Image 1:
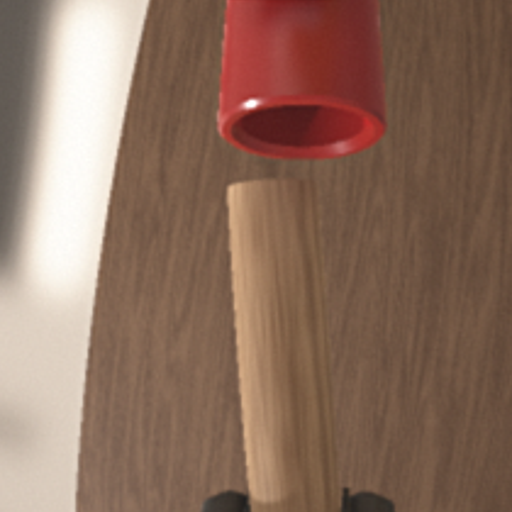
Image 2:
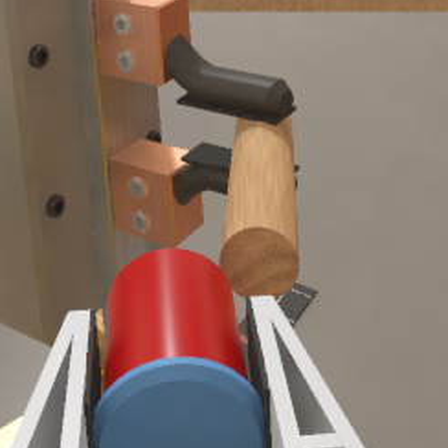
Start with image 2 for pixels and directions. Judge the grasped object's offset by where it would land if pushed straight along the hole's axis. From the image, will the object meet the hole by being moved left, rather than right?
Yes
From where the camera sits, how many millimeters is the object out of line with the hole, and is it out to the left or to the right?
13.6 mm, to the right
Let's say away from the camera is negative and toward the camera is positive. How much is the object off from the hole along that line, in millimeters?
+2.8 mm
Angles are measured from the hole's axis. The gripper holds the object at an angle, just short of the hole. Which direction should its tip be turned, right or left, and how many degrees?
Right, 8 degrees
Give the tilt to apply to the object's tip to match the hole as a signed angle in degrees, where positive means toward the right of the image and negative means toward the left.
+8°
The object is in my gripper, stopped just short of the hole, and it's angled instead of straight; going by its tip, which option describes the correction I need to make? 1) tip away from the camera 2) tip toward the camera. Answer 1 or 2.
1
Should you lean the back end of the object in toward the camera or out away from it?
toward
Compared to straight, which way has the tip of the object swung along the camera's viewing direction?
Toward the camera
